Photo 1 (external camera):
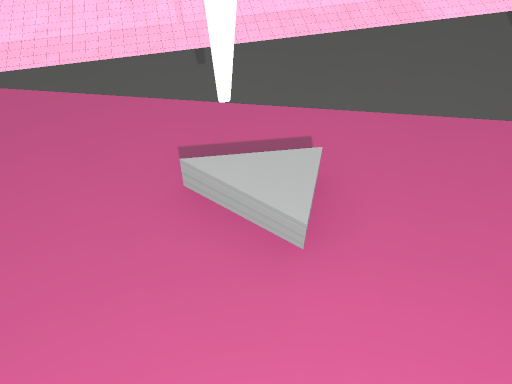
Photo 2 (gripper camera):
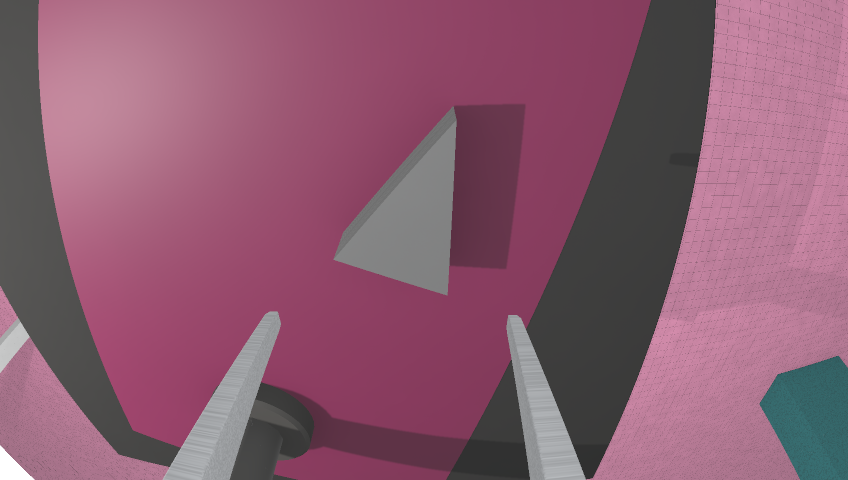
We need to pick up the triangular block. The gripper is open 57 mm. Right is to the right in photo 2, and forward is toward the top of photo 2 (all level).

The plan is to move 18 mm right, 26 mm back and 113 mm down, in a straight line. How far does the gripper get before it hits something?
About 96 mm

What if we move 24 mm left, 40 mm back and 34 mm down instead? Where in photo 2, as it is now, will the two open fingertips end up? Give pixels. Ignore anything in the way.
(266, 335) and (415, 340)

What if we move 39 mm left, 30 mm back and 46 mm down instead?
(236, 296) and (376, 300)

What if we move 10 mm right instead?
(315, 319) and (544, 320)
